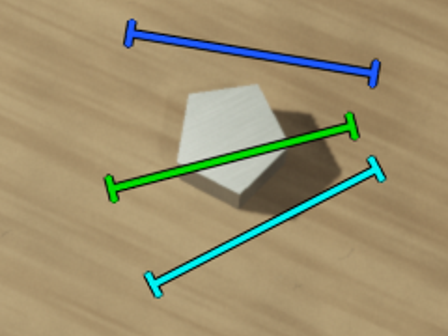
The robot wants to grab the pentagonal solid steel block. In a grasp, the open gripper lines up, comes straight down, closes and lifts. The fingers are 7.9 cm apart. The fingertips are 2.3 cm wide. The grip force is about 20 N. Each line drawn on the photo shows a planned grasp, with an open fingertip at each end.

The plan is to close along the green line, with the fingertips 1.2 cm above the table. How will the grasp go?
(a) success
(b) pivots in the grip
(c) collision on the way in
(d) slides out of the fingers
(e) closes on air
a
